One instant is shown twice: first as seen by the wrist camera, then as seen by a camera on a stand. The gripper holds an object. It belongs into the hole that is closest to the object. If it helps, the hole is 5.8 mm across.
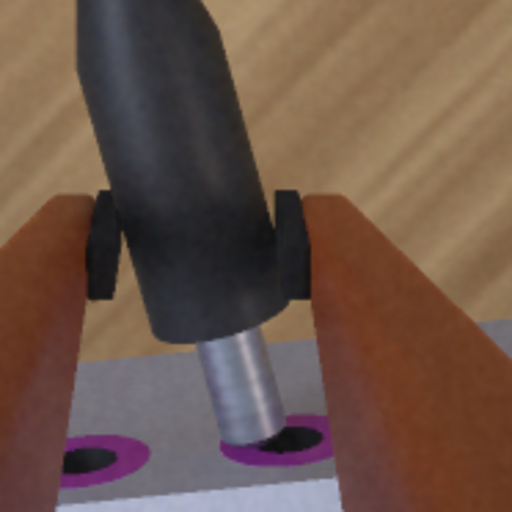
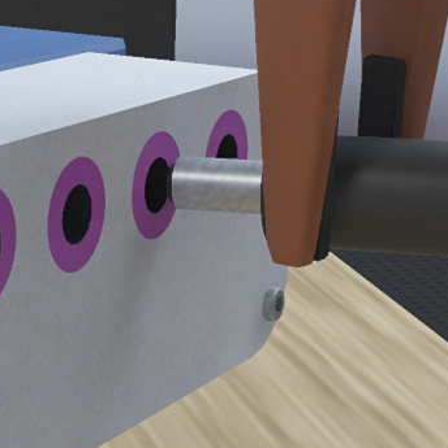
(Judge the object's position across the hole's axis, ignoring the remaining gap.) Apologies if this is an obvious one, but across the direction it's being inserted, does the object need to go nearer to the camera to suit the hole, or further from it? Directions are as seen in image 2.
nearer
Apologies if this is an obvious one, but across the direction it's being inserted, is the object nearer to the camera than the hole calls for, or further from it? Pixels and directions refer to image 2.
further
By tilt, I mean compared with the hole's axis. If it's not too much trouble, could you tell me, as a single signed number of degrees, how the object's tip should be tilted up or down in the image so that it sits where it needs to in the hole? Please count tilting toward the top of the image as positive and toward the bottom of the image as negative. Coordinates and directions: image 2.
+3.8°
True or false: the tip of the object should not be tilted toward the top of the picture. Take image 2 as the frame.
False
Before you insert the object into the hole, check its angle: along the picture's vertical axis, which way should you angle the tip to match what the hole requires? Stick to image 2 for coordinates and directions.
Up
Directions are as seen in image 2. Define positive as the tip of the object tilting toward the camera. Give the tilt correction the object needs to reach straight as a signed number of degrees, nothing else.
-8.3
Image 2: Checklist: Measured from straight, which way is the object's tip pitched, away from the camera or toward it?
The tip is pitched 8.3° toward the camera.
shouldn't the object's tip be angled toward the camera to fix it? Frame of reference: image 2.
no
